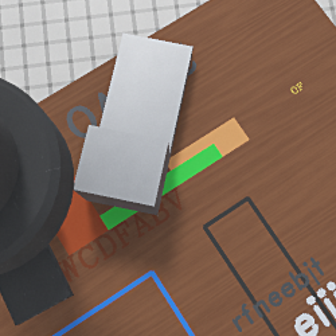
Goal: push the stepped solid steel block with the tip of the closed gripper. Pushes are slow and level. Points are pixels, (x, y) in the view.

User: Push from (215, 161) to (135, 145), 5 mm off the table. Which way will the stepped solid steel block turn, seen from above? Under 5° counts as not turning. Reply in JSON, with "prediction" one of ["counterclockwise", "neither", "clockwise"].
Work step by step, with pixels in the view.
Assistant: In the view, it goes mostly left.
The center of mass is at (134, 140). Projected to the push's height, it's at (135, 145).
The push's line passes through the center of mass.
Pushing left, through the center of mass, slides it with almost no turn.
Answer: {"prediction": "neither"}
